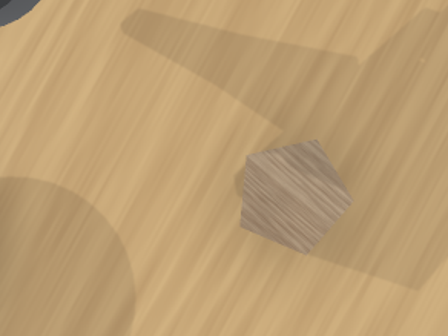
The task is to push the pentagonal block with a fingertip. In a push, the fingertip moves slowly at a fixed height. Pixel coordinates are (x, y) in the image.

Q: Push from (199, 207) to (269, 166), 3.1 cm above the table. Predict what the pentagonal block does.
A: It slides, and turns clockwise by about 35° (seen from above).
